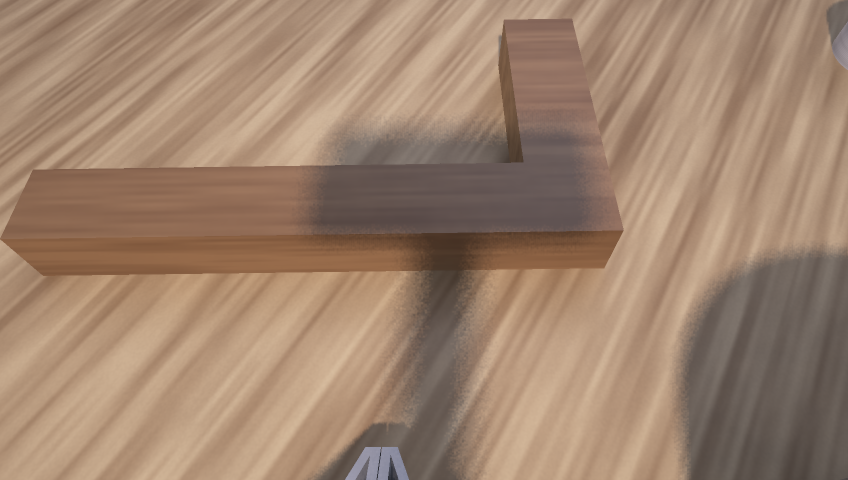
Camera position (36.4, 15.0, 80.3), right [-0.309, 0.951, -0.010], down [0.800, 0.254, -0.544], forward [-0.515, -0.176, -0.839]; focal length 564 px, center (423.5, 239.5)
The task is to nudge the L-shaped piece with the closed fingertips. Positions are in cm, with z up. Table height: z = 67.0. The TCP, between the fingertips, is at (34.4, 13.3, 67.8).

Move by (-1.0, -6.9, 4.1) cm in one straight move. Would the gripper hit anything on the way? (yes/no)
no

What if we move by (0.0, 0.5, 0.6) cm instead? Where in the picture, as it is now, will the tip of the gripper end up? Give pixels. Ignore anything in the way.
(406, 470)
